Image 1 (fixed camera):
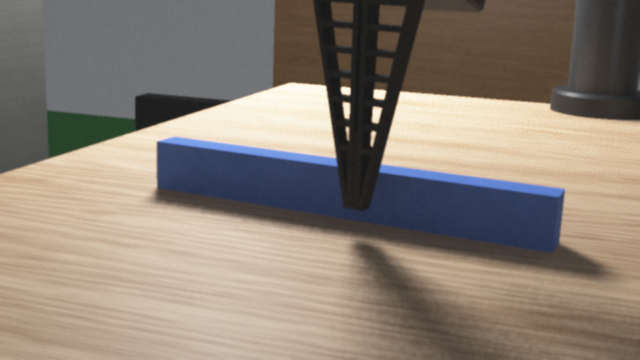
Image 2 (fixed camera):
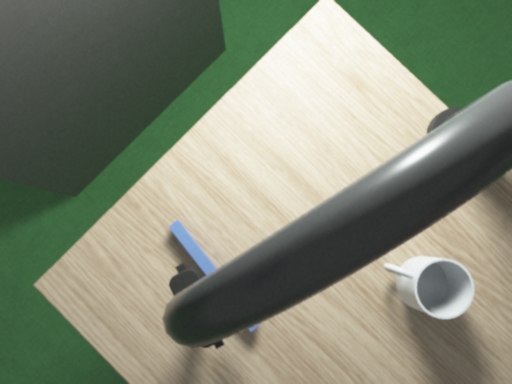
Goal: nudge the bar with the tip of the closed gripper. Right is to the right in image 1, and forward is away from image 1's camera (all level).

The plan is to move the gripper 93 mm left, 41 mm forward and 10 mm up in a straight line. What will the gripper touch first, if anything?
Nothing
